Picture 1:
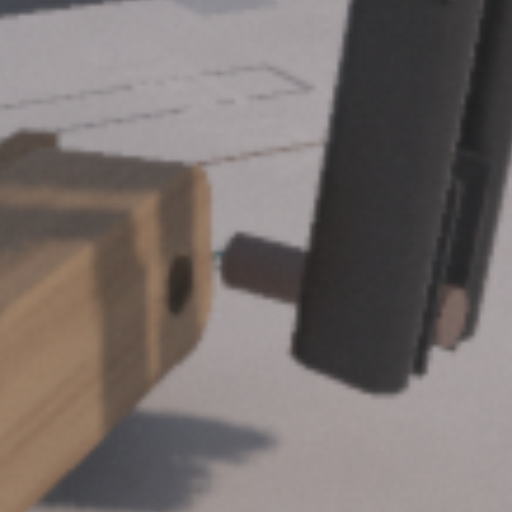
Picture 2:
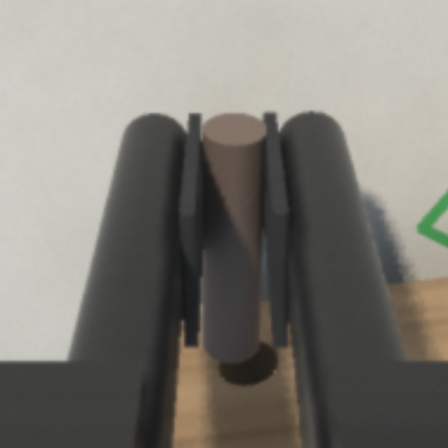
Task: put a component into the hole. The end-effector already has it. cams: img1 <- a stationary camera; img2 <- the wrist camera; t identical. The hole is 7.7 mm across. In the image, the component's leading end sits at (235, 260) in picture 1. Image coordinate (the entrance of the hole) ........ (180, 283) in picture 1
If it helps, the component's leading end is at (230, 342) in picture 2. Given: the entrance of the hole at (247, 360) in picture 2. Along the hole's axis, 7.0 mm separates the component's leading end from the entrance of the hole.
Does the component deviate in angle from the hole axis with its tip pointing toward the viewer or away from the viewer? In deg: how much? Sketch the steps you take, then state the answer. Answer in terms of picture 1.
If it were straight, the component would be seen about 69° from end-on
It's seen about 60° from end-on
Its rear end leans 69 - 60 = 9° toward the viewer, so its tip points away from the viewer
Answer: away, 9°
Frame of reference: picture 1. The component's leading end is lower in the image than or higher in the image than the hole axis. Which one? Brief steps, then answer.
Tip at (235, 260), hole at (180, 283)
Gap along the axis ≈ 7.0 mm
Pushed straight in, it lands at (182, 253)
Its miss has a component of 30.8 px toward the top of the picture
Scale that way ≈ 8.16 px/mm
Offset = 30.8 / 8.16 = 3.8 mm
Answer: higher
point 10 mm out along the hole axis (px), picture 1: (254, 294)
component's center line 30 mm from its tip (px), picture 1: (452, 317)
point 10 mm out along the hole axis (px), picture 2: (234, 302)
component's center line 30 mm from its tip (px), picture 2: (234, 129)
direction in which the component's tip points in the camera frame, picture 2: [0.00, 0.90, 0.44]
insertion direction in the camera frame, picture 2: [0.19, 0.87, 0.46]
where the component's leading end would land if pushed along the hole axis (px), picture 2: (240, 383)
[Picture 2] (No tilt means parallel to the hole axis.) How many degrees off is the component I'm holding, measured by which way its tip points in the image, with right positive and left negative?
-11°
